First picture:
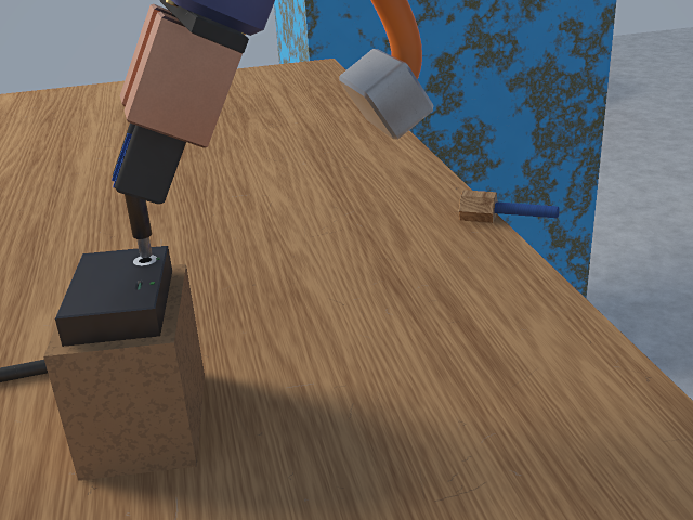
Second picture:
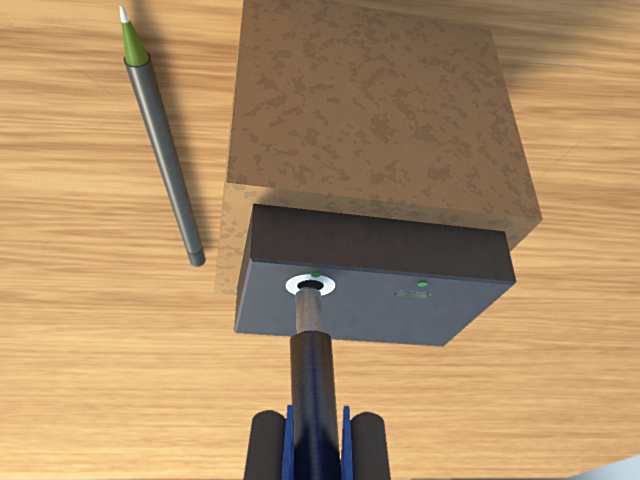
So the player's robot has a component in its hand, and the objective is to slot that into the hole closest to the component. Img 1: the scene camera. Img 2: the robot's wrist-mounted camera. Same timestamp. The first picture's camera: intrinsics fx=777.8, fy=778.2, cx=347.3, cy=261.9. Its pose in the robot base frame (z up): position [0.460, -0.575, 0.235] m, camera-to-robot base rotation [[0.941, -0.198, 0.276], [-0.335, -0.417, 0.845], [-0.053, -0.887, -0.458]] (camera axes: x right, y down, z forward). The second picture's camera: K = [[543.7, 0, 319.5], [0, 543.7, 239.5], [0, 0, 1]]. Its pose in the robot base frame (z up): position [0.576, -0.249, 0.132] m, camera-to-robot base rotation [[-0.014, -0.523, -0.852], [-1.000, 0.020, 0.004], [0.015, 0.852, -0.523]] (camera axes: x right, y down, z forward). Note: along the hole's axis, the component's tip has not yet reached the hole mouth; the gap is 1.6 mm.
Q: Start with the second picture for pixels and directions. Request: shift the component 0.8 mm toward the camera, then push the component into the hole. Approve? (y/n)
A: No. That move goes the wrong way. Swing the component's back end 2.4° left, pivoting on its tip. Move the component 0.8 mm away from the camera. Then push it straight in.
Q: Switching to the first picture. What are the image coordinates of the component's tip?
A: (146, 256)
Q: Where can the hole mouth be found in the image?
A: (145, 260)
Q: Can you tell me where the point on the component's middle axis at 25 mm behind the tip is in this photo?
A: (136, 206)
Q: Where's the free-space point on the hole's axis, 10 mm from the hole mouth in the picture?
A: (141, 240)
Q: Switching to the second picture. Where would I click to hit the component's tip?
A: (308, 290)
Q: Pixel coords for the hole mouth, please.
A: (310, 285)
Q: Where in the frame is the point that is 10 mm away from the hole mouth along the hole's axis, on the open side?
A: (310, 329)
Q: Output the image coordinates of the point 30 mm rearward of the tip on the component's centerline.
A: (315, 436)
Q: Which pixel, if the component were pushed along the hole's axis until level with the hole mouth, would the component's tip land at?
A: (308, 284)
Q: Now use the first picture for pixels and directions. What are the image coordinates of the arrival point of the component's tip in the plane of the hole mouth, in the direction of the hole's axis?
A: (146, 259)
